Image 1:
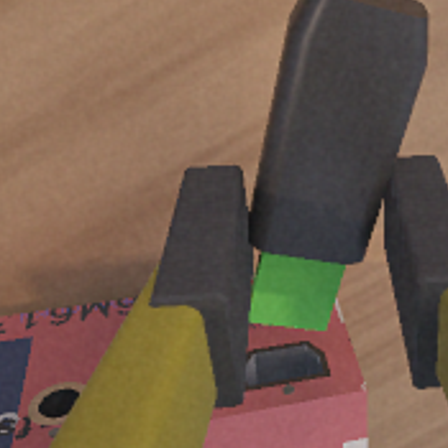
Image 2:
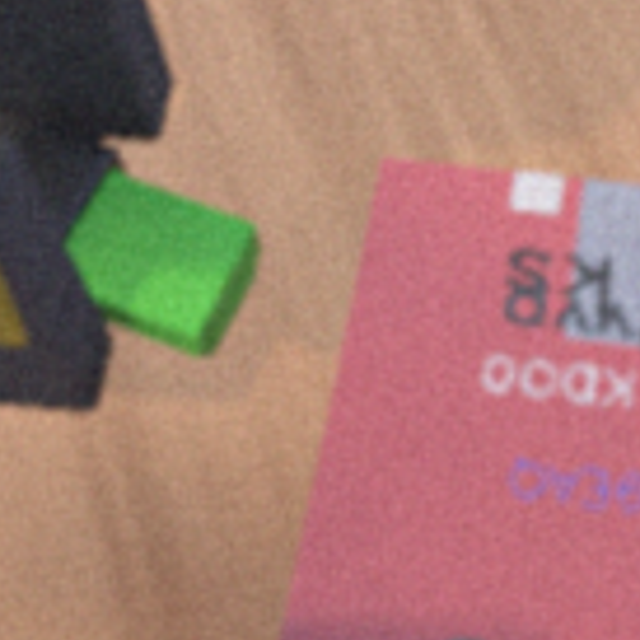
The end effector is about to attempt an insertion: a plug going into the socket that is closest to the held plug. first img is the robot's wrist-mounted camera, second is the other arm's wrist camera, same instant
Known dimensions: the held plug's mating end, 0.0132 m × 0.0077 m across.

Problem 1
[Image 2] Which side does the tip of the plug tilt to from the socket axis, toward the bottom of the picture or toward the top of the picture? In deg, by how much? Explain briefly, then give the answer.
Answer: Tip at (231, 299)
10 mm back along its center line: (137, 263)
If it were straight, that would be at (128, 287)
The difference has a component of 25.3 px toward the top of the picture
At about 10.41 px/mm, that's 25.3 / 10.41 = 2.4 mm
Its tail end leans asin(2.4 / 10) = 14° that way, so its tip points toward the bottom of the picture
Final answer: 14° down
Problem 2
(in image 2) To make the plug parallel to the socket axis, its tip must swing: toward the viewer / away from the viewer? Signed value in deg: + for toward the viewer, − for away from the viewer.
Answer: -5
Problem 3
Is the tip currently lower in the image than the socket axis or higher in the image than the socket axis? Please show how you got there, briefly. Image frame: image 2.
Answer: Tip at (231, 299), socket at (363, 333)
Gap along the axis ≈ 12.9 mm
Pushed straight in, it lands at (365, 314)
Its miss has a component of 18.9 px toward the top of the picture
Scale that way ≈ 10.47 px/mm
Offset = 18.9 / 10.47 = 1.8 mm
Final answer: higher
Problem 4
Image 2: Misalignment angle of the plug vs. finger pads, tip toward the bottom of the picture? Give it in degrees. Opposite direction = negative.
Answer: 16
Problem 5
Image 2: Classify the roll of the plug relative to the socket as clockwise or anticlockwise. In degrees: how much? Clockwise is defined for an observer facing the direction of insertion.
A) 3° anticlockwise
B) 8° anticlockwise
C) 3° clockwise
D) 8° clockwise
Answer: D
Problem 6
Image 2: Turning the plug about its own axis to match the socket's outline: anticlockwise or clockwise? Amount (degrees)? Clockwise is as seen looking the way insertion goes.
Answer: 8° anticlockwise
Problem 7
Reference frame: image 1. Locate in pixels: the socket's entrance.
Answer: (282, 364)
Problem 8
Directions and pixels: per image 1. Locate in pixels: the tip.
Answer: (286, 312)
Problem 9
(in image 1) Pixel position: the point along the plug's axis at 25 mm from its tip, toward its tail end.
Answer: (318, 192)
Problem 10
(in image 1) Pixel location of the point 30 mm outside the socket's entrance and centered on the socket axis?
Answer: (269, 227)
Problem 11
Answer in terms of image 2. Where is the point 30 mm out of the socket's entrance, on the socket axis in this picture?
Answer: (54, 297)
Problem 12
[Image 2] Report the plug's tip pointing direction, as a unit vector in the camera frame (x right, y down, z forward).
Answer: [0.93, 0.36, -0.11]
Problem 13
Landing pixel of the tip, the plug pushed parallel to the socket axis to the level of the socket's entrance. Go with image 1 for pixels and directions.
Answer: (291, 366)
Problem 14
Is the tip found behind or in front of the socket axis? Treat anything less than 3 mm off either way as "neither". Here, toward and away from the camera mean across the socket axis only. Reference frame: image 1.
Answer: neither
